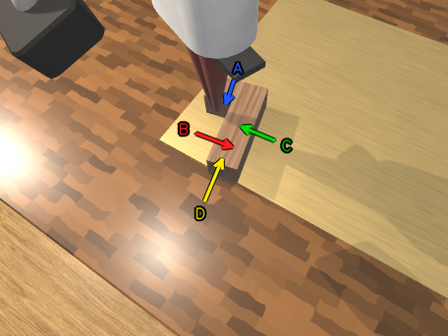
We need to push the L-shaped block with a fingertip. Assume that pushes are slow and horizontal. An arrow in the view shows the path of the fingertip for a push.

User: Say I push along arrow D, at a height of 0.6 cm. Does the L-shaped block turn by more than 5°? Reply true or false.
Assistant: false
